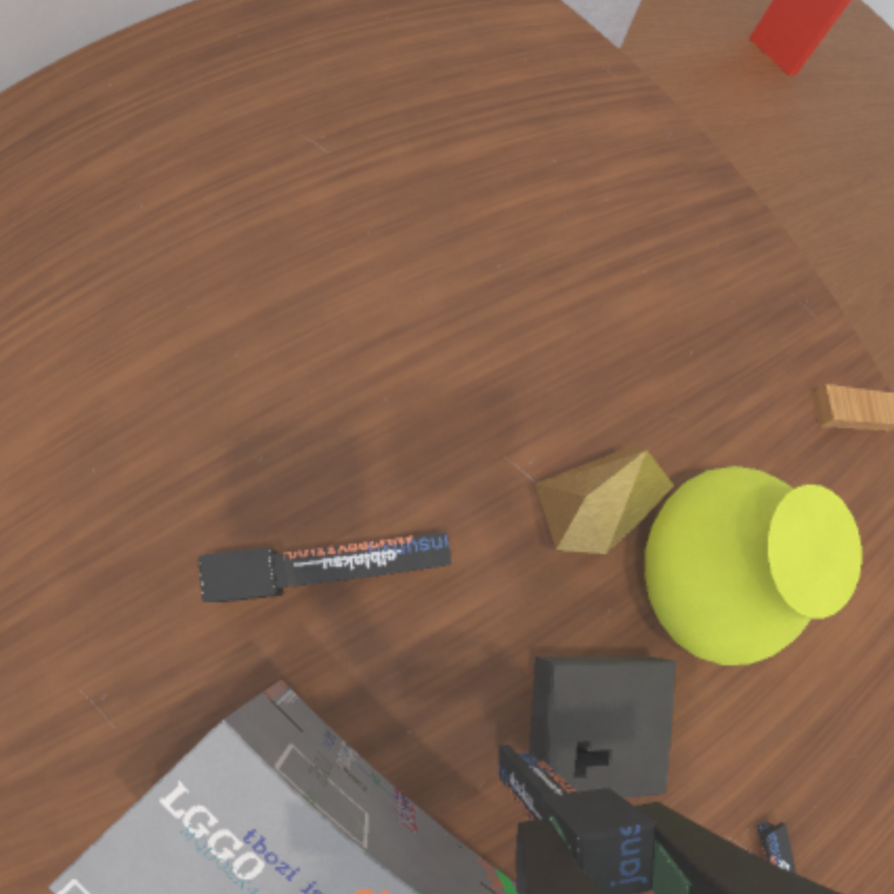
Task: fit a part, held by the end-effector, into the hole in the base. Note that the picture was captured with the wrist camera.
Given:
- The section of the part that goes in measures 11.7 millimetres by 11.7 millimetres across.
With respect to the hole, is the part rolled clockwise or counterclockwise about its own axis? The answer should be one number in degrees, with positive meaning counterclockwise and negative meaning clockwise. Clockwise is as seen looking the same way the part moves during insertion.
+4
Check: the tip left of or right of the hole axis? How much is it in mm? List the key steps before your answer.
Tip at x=515, y=760, hole at x=593, y=759
Gap along the axis ≈ 1.0 mm
Pushed straight in, it lands at x=515, y=759
Its miss has a component of 78.6 px left
Scale that way ≈ 2.81 px/mm
Offset = 78.6 / 2.81 = 28.0 mm
Final answer: left, 28.0 mm
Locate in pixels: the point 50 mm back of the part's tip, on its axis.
x=560, y=807
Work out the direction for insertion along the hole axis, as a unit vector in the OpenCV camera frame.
[-0.14, 0.24, 0.96]
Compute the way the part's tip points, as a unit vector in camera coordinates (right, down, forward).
[-0.14, 0.24, 0.96]
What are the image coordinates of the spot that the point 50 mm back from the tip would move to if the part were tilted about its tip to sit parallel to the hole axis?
x=560, y=807
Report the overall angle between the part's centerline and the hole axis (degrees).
0 degrees
